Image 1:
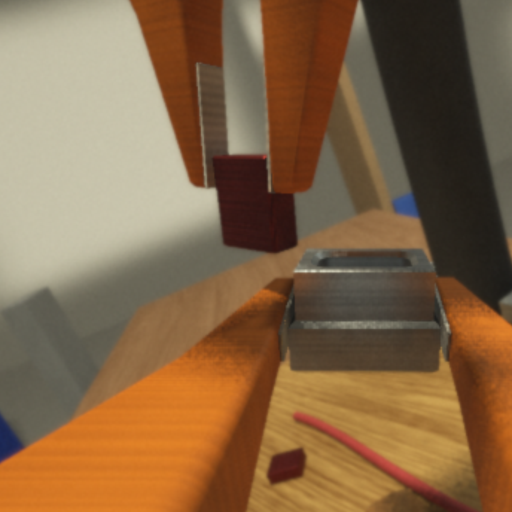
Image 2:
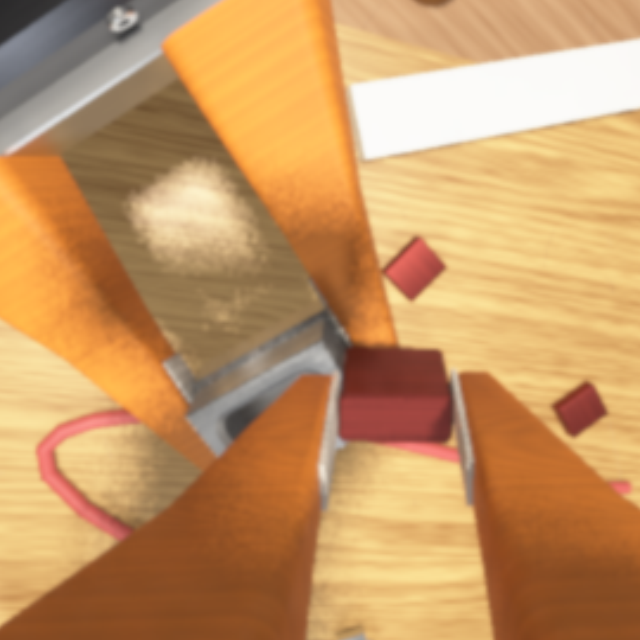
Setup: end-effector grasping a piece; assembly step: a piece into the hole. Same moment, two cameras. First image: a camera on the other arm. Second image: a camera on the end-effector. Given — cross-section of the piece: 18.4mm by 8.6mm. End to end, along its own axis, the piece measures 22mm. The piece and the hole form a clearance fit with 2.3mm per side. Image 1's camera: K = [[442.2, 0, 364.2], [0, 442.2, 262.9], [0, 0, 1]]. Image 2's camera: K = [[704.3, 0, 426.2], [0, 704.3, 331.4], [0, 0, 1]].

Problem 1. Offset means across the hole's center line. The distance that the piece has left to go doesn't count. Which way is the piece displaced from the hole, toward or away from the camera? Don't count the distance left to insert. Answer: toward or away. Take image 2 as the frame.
toward
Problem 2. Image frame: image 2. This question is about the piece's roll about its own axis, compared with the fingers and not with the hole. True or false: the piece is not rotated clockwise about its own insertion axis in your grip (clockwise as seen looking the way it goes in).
False
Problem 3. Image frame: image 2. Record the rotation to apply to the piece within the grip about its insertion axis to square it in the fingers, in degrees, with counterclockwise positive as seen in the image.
+3.1°
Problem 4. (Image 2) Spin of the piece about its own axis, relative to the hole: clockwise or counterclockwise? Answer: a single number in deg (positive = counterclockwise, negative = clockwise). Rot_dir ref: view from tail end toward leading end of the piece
-33.0
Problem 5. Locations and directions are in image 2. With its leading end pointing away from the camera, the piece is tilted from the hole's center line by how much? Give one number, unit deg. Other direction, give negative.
+2.1
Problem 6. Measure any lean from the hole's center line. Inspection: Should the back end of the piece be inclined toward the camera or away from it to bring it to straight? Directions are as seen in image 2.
The back end should be inclined 2.1° away from the camera.
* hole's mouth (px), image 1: (364, 258)
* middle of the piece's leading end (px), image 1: (260, 246)
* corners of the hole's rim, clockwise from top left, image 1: (320, 252), (409, 252), (414, 265), (314, 265)
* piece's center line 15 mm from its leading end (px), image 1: (253, 183)
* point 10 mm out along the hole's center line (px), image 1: (364, 218)
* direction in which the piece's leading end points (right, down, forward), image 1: [0.03, 0.96, 0.28]
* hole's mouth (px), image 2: (283, 422)
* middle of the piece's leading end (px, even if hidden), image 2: (393, 367)
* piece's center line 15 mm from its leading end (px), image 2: (395, 402)
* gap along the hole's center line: 3.1 mm
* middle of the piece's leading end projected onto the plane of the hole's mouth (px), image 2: (393, 360)
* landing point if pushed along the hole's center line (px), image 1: (261, 258)
